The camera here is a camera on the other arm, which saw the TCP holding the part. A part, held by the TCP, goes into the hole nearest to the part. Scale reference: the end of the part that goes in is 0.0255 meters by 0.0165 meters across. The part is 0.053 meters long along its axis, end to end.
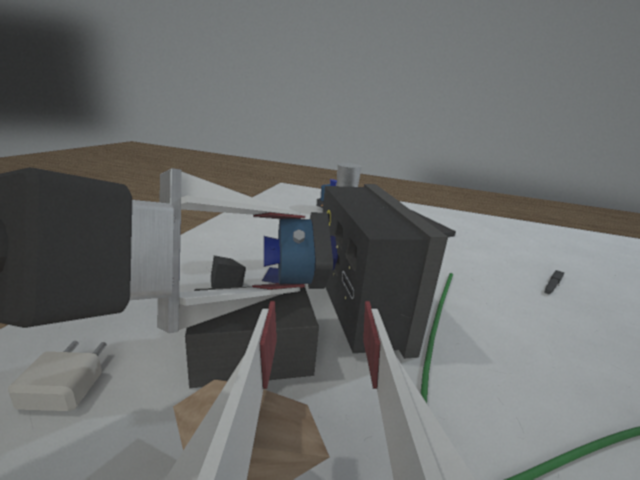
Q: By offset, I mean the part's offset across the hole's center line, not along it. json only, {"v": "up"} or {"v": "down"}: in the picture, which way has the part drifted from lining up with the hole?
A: {"v": "up"}
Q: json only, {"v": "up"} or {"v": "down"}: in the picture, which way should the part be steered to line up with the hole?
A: {"v": "down"}
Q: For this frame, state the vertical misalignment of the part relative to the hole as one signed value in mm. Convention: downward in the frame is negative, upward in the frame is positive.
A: +1.6 mm
